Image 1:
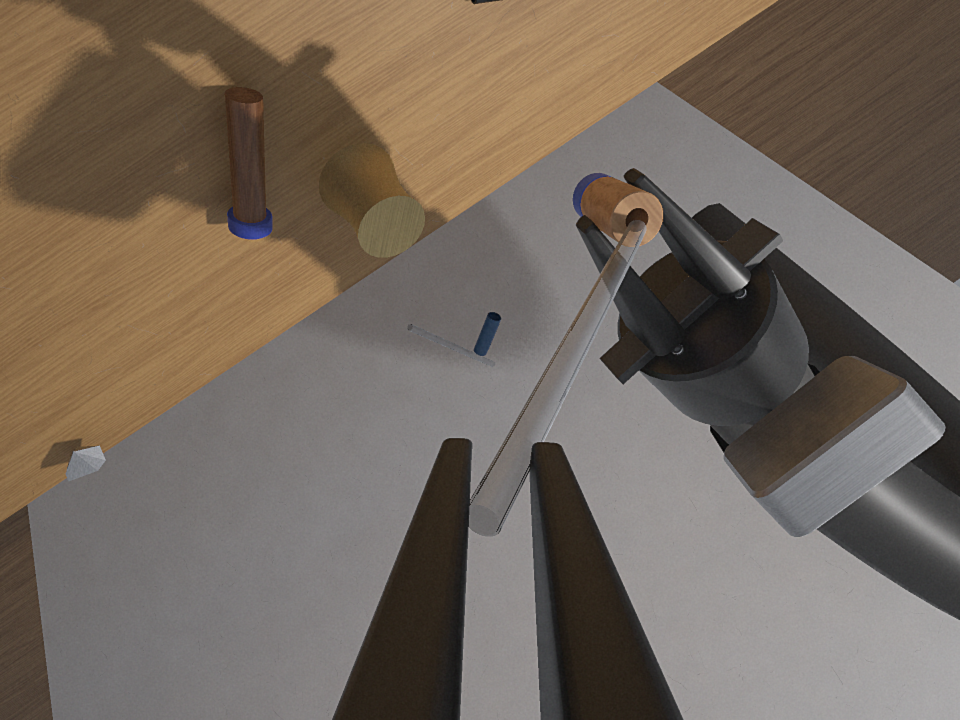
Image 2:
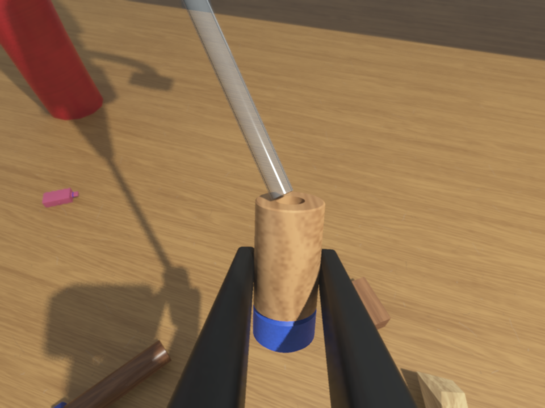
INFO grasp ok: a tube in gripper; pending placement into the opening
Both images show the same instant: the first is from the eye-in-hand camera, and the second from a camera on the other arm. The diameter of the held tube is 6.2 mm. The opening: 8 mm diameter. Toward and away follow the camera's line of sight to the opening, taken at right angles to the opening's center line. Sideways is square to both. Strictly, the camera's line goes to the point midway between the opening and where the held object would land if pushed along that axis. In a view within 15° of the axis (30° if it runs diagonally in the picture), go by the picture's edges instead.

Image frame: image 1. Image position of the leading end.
[636, 229]
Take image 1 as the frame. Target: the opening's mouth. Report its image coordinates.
[636, 220]
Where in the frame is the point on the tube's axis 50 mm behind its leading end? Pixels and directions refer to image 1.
[605, 288]
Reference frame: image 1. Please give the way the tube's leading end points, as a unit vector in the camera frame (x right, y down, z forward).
[0.37, -0.48, 0.79]
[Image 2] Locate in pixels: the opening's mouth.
[290, 200]
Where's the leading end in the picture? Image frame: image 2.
[282, 195]
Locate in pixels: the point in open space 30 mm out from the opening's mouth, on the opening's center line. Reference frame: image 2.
[296, 80]
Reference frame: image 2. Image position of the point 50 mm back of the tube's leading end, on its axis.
[204, 22]
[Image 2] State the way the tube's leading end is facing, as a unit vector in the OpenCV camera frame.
[0.41, 0.91, -0.03]
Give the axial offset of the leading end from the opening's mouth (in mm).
1.7 mm
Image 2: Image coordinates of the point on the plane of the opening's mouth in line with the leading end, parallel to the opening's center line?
[282, 201]
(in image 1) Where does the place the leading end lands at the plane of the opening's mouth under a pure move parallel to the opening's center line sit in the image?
[634, 227]
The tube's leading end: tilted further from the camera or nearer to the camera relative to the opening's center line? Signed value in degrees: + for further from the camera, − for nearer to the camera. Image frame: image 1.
26
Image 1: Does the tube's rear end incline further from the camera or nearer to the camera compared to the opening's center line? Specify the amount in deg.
Nearer, 26°
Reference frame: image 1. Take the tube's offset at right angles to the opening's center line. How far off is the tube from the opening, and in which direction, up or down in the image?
2.5 mm down
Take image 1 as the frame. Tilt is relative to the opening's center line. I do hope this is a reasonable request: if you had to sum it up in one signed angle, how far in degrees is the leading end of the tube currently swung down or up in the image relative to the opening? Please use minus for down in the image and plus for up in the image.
+19°
